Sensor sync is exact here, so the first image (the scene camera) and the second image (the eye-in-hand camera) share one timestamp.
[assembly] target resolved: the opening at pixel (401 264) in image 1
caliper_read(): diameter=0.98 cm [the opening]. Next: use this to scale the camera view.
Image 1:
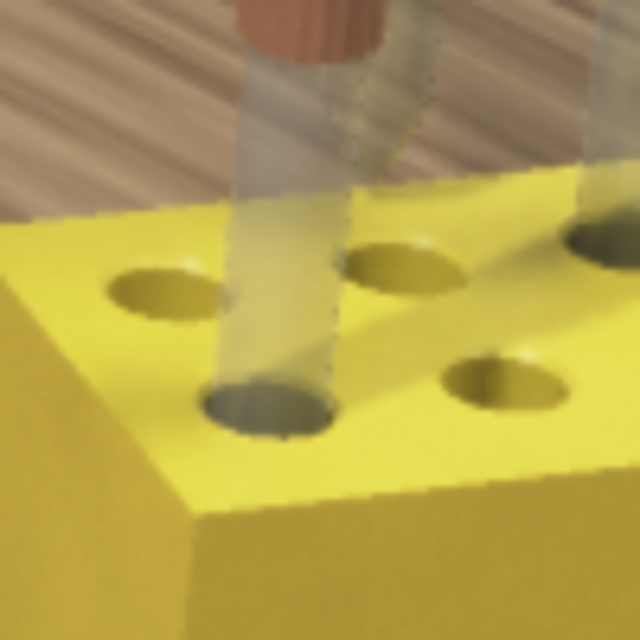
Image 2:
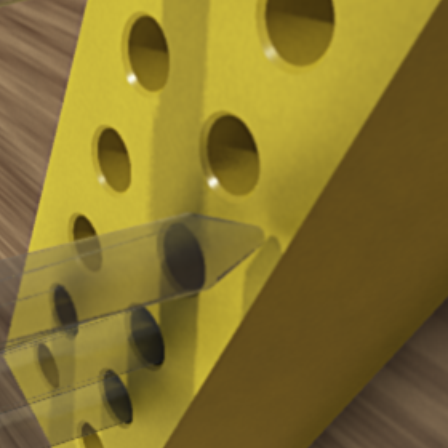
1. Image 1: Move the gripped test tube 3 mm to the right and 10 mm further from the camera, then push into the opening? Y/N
No. That move goes the wrong way. Tilt the gripped test tube's back end 2.5° further from the camera, pivoting on its leading end. Move the gripped test tube 3 mm to the right and 10 mm nearer to the camera. Then push it straight in.
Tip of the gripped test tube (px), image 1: (369, 179)
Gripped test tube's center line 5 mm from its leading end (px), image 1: (374, 123)
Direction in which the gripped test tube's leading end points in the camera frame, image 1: [-0.01, 0.88, 0.48]
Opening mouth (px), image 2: (228, 157)
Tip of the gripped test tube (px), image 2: (258, 235)
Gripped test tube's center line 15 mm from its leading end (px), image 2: (138, 266)
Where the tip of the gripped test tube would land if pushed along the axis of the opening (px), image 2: (274, 230)
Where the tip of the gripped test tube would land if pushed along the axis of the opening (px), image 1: (366, 202)

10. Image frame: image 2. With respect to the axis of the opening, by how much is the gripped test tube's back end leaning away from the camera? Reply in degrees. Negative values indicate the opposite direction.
-0.9

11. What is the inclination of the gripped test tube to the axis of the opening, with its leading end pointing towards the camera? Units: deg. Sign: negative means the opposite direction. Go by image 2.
-0.9
